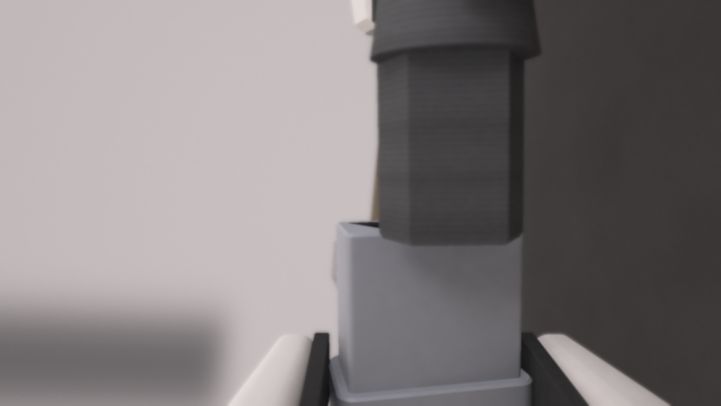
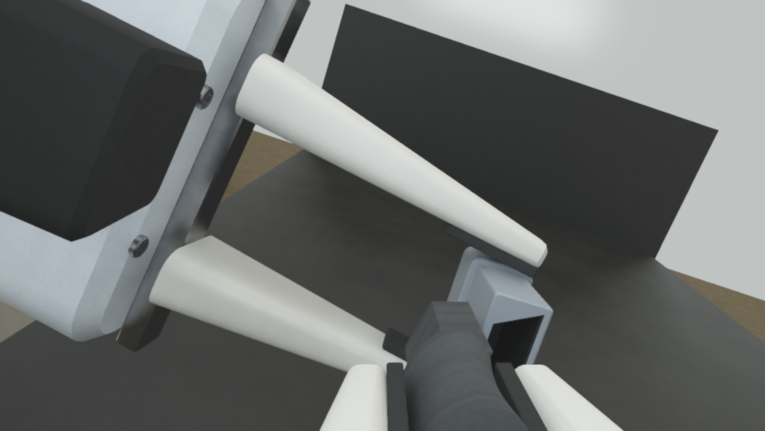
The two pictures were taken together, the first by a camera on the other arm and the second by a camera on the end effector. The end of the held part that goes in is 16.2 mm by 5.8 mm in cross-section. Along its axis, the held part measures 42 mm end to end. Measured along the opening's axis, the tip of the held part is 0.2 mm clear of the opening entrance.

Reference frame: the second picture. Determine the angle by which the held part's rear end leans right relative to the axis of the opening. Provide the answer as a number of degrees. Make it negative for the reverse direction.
1
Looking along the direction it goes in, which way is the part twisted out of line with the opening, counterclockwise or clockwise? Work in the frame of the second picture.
It's twisted 12° clockwise out of line.
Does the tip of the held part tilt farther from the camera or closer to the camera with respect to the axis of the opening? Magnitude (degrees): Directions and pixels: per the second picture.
closer, 1°
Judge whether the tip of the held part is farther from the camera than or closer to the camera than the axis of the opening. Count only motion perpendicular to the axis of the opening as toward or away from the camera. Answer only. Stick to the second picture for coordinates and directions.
closer
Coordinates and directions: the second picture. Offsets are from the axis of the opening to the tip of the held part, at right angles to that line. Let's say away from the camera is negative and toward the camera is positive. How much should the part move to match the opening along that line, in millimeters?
-9.9 mm
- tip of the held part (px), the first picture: x=454, y=241
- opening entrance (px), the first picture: x=425, y=224
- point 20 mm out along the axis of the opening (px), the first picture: x=425, y=75
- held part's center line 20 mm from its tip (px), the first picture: x=453, y=51
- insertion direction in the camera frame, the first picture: [0.01, 0.99, 0.10]
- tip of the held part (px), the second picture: x=431, y=329
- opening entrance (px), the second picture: x=504, y=358
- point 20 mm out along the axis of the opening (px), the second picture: x=532, y=415
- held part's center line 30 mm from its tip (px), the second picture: x=453, y=418
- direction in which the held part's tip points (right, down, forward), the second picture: [0.00, -0.17, 0.99]
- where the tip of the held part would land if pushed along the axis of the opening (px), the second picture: x=431, y=329
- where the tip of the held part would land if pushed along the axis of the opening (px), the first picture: x=454, y=243
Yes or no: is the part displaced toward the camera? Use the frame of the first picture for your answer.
Yes
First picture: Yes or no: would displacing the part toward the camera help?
No
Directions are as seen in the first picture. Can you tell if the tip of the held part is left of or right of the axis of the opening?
right
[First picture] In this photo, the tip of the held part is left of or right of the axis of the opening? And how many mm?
right, 3.5 mm
